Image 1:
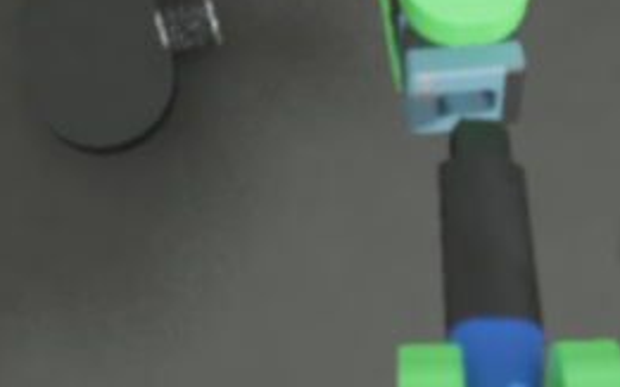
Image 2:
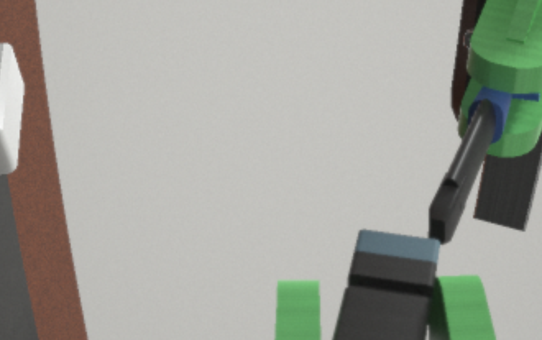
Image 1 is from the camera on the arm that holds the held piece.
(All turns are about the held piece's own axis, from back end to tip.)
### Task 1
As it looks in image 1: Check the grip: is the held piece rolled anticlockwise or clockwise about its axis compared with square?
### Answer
clockwise
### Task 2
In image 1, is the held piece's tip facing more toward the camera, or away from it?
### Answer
away
